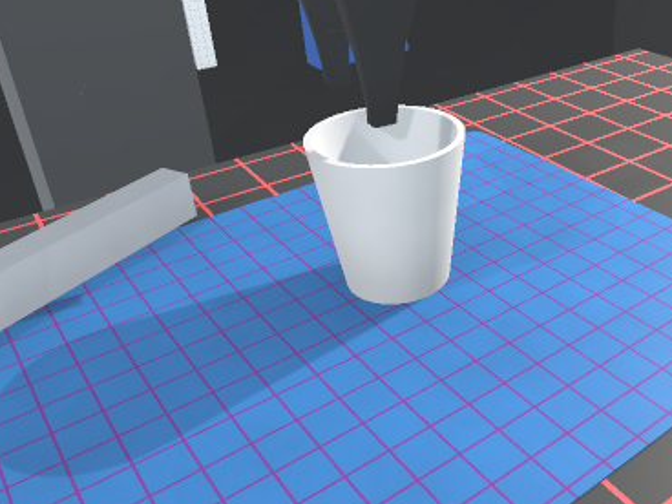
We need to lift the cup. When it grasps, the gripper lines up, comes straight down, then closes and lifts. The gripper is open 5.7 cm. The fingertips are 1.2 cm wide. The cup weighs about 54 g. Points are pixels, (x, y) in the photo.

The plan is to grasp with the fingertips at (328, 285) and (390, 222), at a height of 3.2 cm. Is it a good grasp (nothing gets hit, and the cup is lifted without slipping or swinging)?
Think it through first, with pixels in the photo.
Way in: clear.
The fingers overlap it by 4.6 cm from their tips.
Width at the pads: 0.8 cm
Once gripped, the pads press on it about 5° from head-on.
Weight: about 54 g
Center of mass: (392, 211), 3.2 cm horizontally from the middle of where it's gripped
The pads can hold that.
Answer: Yes
